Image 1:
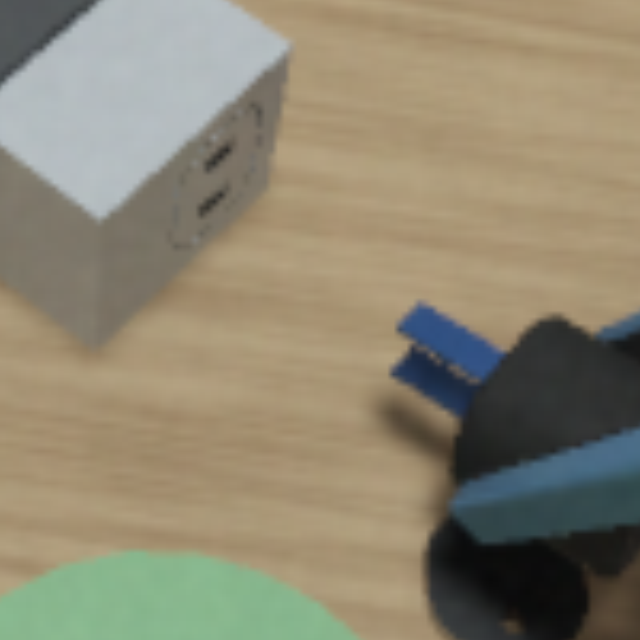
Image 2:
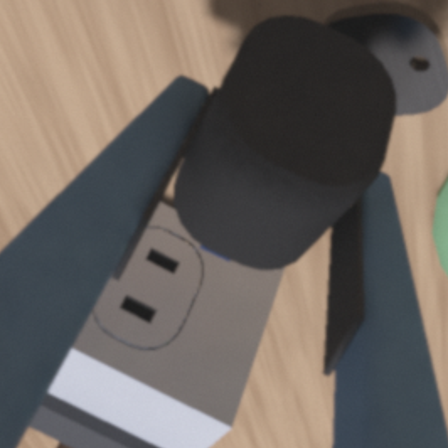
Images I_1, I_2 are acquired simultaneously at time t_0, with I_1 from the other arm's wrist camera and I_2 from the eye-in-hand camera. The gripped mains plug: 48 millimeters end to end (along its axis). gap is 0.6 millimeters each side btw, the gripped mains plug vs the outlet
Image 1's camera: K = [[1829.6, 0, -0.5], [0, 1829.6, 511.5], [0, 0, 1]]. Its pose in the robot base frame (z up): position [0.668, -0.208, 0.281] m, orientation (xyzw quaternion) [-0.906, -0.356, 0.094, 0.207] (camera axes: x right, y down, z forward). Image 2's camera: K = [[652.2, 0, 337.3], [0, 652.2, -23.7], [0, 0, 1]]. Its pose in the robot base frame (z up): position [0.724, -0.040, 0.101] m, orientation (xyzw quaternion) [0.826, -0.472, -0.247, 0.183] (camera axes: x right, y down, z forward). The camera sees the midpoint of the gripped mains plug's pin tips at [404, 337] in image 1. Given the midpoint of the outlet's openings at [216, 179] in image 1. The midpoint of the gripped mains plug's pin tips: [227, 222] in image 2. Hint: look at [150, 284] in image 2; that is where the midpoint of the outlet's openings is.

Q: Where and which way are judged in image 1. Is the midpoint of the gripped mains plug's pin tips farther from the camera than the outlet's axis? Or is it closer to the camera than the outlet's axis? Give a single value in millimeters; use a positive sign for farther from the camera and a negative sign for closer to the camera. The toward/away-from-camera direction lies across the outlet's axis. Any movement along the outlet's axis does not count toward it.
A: -6

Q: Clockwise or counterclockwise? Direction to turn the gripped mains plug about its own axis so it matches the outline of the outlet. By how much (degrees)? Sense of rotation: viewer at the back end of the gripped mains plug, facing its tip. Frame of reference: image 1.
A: 2° clockwise

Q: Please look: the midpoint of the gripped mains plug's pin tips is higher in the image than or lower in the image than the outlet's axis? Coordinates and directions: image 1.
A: lower

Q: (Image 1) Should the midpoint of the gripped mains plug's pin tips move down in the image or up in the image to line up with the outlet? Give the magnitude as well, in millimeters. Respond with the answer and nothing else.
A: 3 mm up

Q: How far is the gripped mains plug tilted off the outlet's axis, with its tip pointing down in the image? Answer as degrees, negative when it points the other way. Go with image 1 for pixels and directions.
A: 4

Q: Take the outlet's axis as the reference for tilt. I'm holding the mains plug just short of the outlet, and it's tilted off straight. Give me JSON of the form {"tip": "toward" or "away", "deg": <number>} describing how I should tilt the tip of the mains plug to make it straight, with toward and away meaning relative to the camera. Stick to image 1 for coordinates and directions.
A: {"tip": "toward", "deg": 4}
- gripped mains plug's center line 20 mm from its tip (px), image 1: [509, 403]
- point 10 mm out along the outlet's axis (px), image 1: [261, 211]
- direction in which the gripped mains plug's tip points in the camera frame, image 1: [-0.74, -0.55, 0.39]
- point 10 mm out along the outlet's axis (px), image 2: [162, 266]
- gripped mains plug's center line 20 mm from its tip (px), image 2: [258, 177]
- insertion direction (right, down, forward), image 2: [-0.43, 0.69, 0.58]
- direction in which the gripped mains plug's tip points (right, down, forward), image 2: [-0.39, 0.65, 0.65]
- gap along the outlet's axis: 44 mm
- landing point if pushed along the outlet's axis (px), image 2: [165, 309]
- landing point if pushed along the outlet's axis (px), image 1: [195, 187]
